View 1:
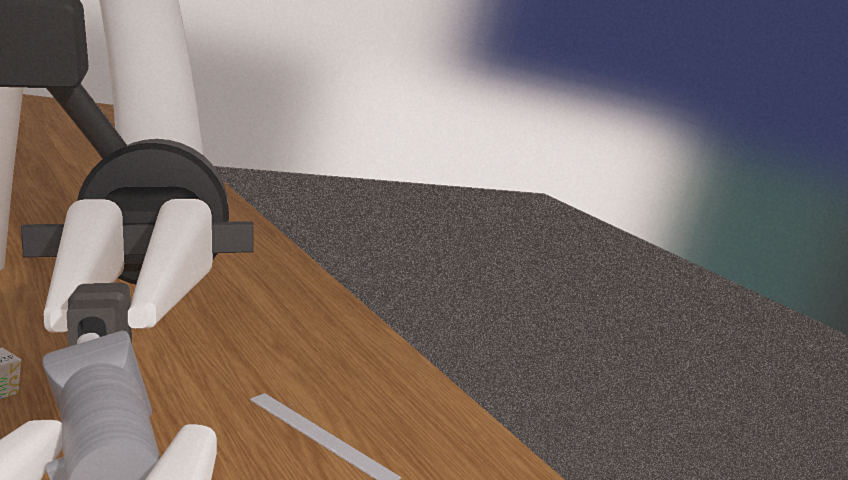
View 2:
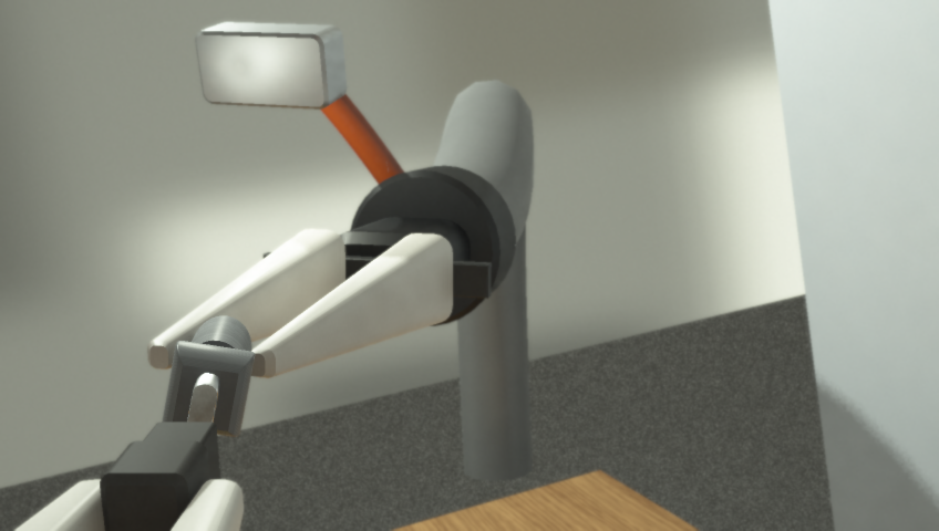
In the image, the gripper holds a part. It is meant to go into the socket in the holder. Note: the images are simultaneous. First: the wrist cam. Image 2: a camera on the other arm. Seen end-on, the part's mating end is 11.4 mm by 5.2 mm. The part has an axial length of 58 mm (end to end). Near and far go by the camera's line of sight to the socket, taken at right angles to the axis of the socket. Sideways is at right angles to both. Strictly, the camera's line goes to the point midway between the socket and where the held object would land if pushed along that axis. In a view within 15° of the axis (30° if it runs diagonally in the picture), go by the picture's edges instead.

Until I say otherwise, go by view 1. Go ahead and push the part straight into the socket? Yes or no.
No. Swing the part's tail end 14° to the left, pivoting on its tip. Turn it 13° clockwise, as seen from its tail end. Move the part 1.5 mm to the left and 3.9 mm further from the camera. Then push it straight in.
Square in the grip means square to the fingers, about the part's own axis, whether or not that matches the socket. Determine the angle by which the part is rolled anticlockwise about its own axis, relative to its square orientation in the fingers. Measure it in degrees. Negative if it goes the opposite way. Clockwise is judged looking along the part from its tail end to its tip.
11
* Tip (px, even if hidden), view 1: [93, 354]
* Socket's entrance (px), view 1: [92, 341]
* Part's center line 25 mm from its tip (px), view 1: [102, 403]
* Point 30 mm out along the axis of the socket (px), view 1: [71, 381]
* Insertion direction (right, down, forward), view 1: [-0.25, -0.18, 0.95]
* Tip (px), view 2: [202, 409]
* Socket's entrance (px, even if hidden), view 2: [189, 464]
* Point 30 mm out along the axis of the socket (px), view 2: [230, 401]
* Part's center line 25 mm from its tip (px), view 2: [211, 379]
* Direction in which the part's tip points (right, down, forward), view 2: [0.20, 0.13, -0.97]
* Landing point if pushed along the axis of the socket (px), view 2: [172, 451]
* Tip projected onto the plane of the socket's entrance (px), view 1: [104, 330]
